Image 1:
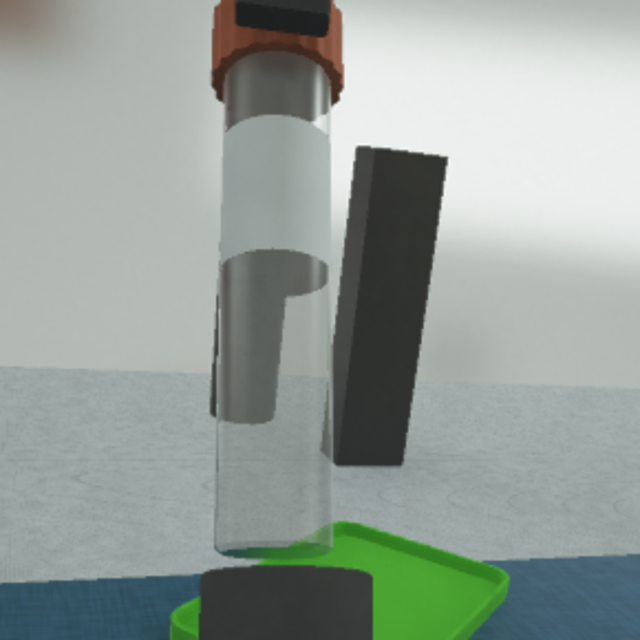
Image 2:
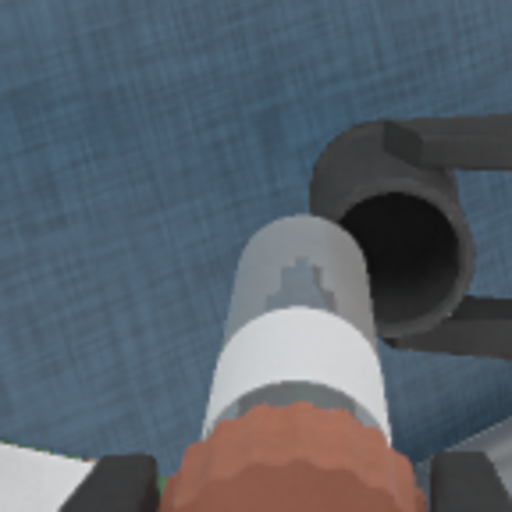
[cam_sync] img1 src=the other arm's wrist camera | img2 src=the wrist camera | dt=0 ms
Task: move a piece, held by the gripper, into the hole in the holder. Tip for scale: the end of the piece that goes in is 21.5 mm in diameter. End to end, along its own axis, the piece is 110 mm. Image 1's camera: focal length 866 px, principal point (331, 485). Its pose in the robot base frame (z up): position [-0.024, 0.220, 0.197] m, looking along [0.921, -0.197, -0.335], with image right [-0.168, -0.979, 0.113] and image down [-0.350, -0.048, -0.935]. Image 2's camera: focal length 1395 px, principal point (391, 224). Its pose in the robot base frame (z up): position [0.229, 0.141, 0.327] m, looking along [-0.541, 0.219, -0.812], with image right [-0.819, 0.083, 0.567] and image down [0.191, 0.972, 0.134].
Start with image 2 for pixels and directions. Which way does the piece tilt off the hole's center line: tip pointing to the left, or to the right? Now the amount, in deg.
1° left
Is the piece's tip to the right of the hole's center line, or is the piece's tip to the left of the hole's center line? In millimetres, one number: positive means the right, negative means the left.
-15.4
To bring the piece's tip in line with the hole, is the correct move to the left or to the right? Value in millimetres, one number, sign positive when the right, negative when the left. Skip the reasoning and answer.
15.4
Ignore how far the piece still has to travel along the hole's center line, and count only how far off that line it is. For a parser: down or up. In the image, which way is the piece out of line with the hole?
down
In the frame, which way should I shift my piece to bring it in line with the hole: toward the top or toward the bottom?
top
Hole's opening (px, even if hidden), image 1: (287, 574)
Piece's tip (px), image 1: (273, 553)
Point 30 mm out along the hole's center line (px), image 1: (288, 398)
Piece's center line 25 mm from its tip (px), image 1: (274, 420)
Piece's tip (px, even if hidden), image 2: (302, 277)
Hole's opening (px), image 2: (393, 259)
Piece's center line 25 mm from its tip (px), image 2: (300, 321)
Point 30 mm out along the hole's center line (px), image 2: (402, 309)
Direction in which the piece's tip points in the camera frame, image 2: [-0.05, -0.23, 0.97]
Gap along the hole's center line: 5.5 mm
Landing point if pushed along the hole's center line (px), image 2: (303, 268)
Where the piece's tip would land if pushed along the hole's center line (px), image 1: (272, 584)
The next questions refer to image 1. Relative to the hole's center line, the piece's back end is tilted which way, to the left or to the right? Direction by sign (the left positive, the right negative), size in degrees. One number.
0
